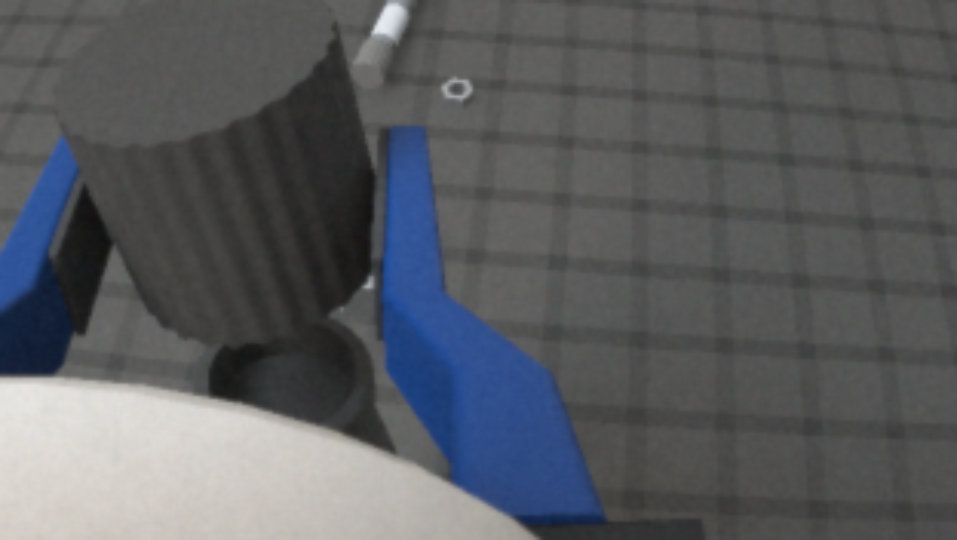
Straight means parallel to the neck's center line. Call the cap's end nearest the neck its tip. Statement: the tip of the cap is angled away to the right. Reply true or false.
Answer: true

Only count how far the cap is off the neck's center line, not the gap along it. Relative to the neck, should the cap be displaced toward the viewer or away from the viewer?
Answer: Away from the viewer

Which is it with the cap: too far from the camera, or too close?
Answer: Too close to the camera, 3.3 mm.

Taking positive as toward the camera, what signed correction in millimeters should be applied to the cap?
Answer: -3.3 mm
